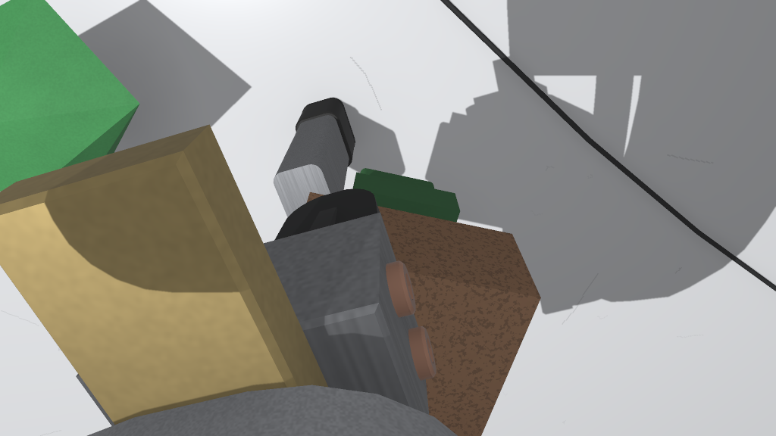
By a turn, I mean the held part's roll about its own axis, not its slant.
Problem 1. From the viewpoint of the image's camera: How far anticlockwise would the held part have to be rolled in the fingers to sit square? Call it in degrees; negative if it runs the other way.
+29
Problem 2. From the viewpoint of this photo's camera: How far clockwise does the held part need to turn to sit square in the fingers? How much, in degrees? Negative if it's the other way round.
-29
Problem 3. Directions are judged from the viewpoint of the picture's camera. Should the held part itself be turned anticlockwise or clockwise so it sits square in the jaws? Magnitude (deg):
29° anticlockwise
